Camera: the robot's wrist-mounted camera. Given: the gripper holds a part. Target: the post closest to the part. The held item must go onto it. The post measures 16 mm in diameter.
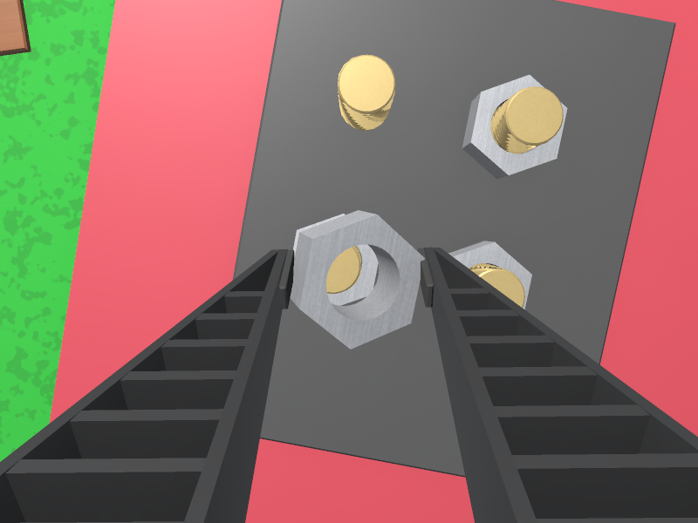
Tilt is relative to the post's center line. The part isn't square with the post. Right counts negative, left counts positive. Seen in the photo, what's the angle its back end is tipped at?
-17°

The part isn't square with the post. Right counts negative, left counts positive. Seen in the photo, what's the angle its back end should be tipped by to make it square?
17°

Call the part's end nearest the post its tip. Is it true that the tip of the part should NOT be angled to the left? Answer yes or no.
yes

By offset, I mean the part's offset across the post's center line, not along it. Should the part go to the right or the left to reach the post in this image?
The left

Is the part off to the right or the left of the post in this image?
The right

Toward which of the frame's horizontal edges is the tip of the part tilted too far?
Toward the top edge

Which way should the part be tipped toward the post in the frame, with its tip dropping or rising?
dropping
